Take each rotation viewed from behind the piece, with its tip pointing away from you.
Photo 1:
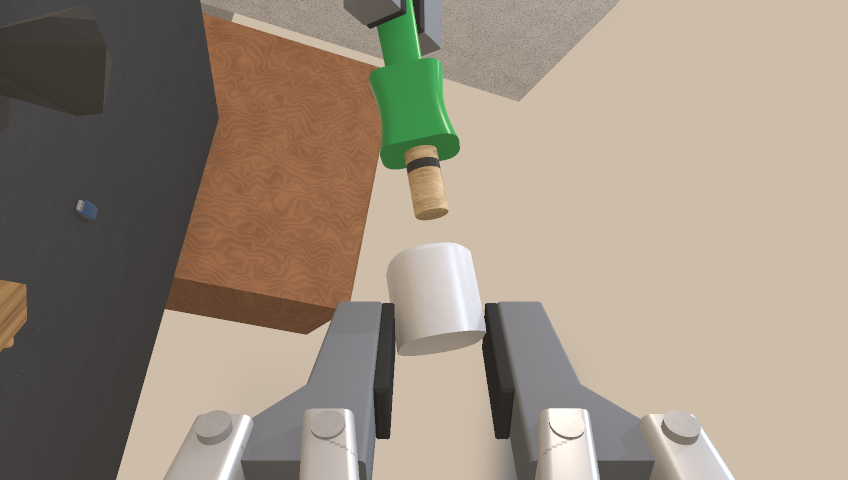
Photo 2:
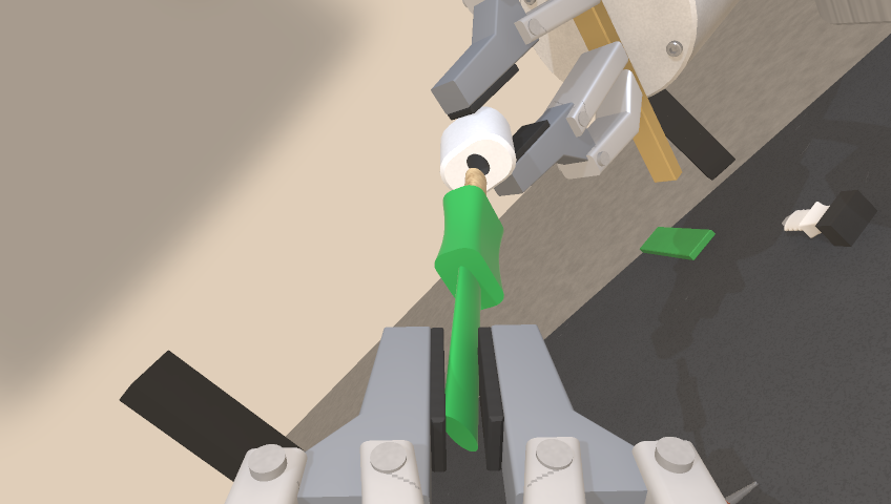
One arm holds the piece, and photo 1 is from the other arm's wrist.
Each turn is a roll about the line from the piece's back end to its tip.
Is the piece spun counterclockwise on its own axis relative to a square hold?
yes

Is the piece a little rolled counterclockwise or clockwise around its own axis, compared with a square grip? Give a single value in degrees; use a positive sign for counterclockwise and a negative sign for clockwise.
26

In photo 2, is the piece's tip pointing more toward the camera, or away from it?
away
